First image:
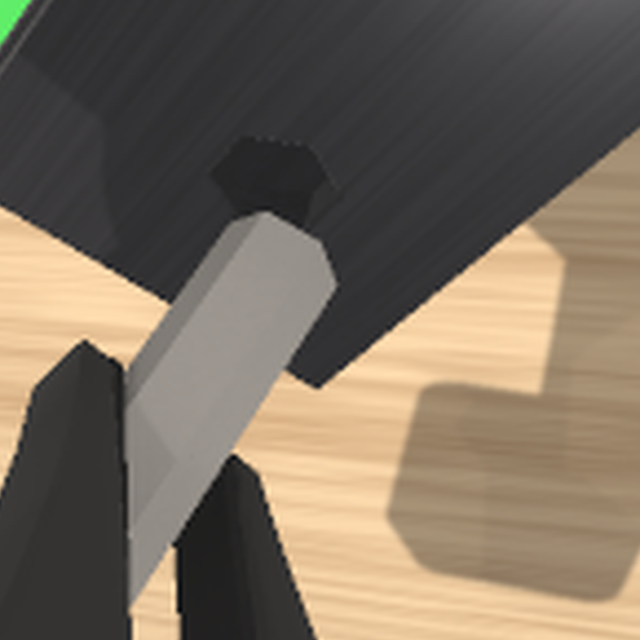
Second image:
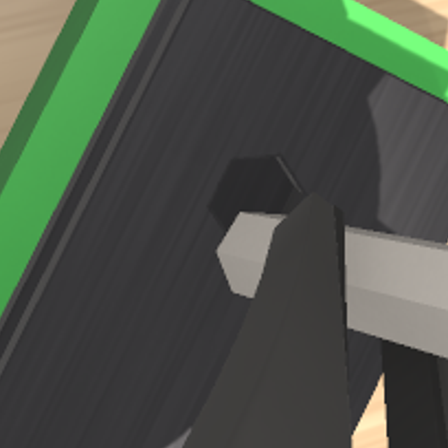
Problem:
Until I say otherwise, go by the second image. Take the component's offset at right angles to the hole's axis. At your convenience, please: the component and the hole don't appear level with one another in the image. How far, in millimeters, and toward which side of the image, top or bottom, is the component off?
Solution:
Toward the bottom, 3.5 mm
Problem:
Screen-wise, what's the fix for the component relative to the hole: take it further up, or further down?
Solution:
Take it further up on the screen.
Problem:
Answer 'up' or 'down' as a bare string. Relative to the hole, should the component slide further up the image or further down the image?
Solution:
up
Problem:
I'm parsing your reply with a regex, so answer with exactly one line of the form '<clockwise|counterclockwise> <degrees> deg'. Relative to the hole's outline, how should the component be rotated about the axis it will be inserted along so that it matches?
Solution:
counterclockwise 12 deg
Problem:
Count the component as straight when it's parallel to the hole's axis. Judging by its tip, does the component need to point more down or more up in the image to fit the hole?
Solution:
up
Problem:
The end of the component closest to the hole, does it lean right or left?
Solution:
It leans left.
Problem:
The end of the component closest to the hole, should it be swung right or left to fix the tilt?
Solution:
It should be swung right.
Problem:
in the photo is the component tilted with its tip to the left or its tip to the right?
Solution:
left
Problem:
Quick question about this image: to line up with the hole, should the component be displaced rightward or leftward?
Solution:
It should be displaced rightward.
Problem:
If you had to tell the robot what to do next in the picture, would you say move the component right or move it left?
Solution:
I'd say move it right.
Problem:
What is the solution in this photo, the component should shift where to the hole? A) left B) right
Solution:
B
